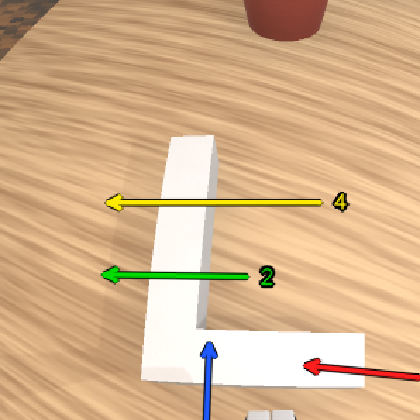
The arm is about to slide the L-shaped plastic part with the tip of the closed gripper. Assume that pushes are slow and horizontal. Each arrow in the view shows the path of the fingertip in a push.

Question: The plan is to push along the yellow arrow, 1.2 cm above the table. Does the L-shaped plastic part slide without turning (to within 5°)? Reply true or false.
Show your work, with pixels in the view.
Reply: The push goes from (320, 202) to (108, 202).
In the view, it goes mostly left.
The center of mass is at (216, 291).
The push's line passes above the center of mass.
Pushing left, above the center of mass, turns it counterclockwise.
Answer: false
